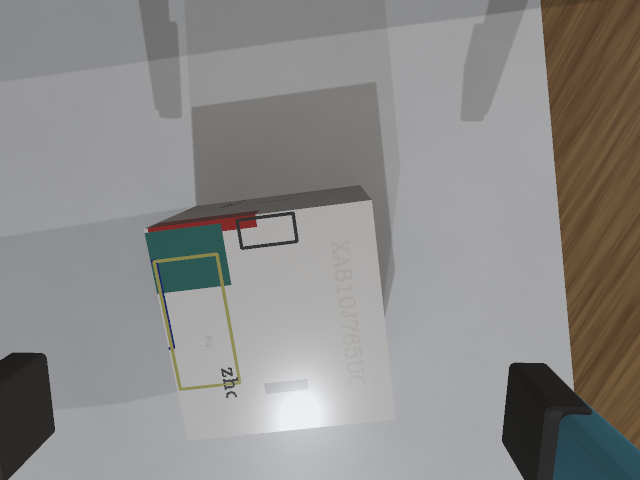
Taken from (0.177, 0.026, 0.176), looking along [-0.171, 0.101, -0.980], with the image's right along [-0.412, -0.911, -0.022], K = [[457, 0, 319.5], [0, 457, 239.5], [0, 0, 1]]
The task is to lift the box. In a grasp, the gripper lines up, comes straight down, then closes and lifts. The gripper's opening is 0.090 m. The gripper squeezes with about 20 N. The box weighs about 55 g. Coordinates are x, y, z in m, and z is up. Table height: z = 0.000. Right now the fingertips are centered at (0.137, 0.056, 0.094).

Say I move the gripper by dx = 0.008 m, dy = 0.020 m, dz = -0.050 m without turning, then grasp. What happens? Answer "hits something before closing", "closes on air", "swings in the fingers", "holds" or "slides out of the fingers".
hits something before closing
